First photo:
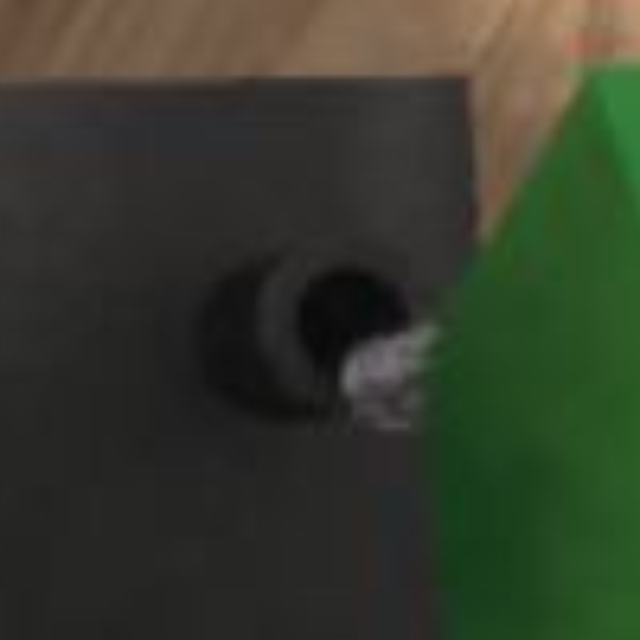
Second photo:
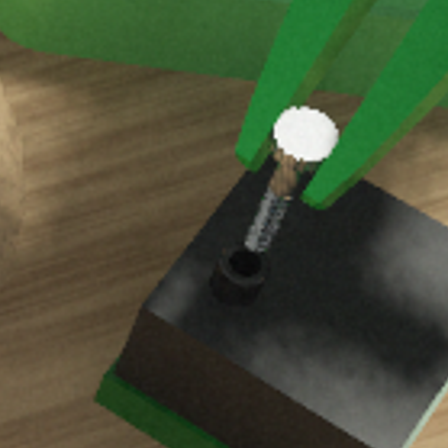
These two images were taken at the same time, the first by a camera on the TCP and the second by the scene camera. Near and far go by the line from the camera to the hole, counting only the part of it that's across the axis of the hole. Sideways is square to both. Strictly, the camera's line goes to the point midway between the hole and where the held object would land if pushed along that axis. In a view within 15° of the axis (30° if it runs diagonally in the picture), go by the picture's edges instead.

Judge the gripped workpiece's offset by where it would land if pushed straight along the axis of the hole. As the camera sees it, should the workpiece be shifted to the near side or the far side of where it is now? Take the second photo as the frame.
the near side
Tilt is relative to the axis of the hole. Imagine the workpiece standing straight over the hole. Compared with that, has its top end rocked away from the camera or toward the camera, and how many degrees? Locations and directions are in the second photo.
Toward the camera, 2.5 degrees.
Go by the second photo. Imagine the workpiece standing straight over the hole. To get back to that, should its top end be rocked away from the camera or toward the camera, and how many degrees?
Away from the camera, 2.5 degrees.
